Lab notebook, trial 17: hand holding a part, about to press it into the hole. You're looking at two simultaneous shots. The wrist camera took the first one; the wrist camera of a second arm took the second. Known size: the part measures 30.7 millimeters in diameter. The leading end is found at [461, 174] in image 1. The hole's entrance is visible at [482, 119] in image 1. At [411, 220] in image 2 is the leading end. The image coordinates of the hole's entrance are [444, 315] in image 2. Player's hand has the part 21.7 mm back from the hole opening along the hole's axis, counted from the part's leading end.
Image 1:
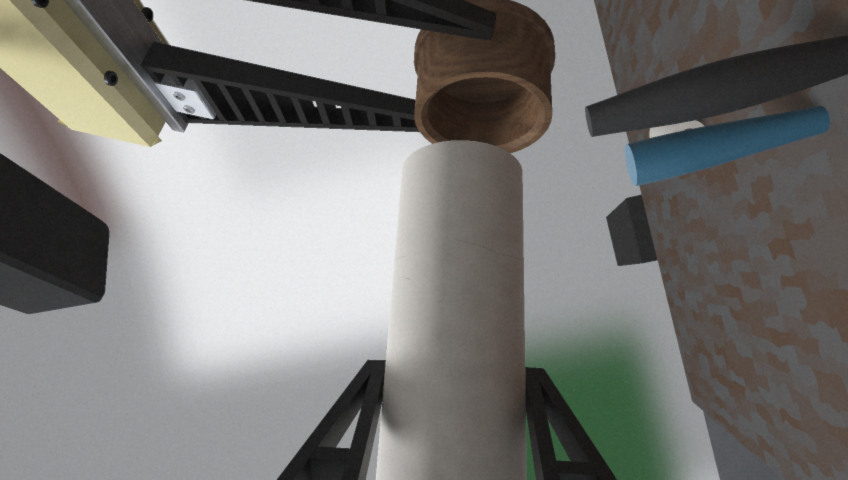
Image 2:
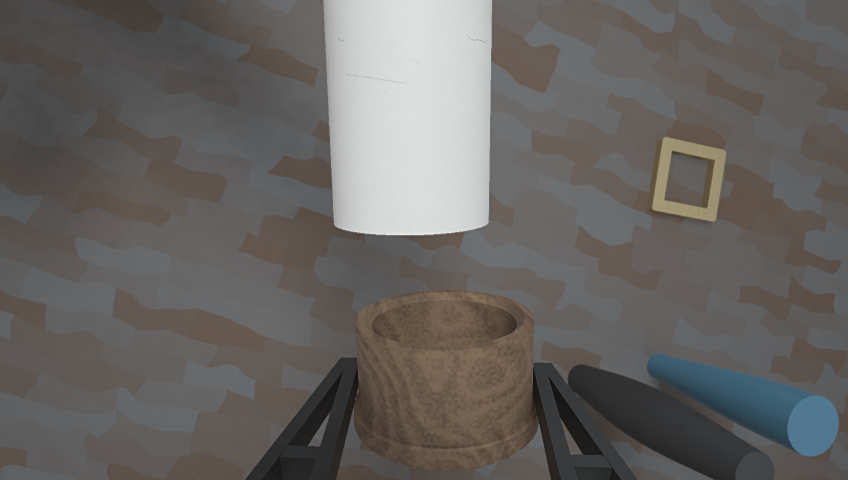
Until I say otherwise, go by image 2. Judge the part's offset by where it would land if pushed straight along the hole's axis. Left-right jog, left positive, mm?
-6.2 mm
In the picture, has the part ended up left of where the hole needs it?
Yes
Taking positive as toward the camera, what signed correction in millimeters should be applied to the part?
-5.1 mm
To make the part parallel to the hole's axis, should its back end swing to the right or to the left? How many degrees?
1 degree left
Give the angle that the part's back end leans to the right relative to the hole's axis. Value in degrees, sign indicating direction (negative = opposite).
1
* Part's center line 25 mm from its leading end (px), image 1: [458, 265]
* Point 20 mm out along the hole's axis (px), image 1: [481, 181]
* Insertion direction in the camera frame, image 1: [0.06, -0.92, 0.39]
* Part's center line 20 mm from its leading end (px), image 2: [409, 117]
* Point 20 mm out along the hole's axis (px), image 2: [442, 224]
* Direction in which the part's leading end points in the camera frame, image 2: [0.01, 0.98, 0.21]
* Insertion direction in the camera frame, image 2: [0.03, 0.98, 0.21]
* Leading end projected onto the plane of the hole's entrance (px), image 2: [414, 324]
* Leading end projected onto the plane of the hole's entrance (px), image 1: [464, 105]
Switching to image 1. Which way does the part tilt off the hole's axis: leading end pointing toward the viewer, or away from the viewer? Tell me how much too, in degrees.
1 degree toward
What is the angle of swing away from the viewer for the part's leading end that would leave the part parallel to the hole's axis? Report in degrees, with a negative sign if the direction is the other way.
1
